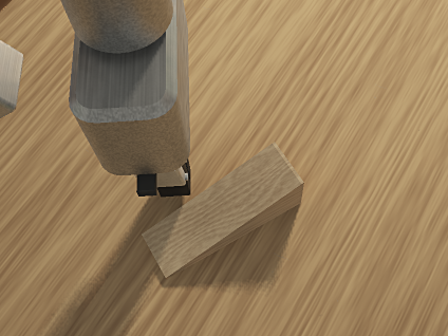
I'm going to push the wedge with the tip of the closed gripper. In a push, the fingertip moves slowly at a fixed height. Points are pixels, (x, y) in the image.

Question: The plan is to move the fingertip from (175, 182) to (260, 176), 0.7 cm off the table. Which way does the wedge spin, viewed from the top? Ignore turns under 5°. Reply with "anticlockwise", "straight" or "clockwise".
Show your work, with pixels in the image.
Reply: In the image, it goes mostly right.
The center of mass is at (240, 202).
The push's line passes above the center of mass.
Pushing right, above the center of mass, turns it clockwise.
Answer: clockwise
